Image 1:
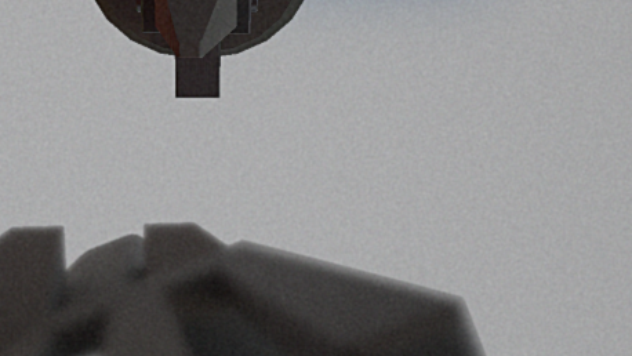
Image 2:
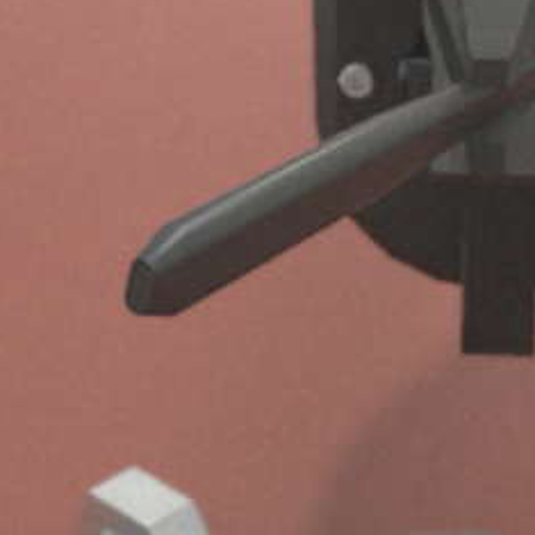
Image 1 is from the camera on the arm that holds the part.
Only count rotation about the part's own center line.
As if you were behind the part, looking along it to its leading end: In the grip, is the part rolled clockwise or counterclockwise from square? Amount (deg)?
Counterclockwise, 20°
